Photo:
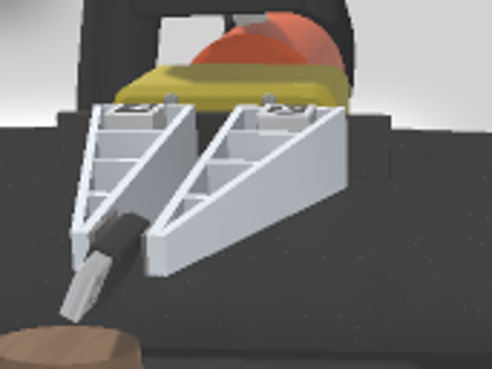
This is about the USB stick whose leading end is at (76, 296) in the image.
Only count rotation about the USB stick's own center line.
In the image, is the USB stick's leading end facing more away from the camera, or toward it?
toward
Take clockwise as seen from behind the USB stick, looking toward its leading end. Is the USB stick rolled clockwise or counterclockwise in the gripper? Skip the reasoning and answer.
counterclockwise
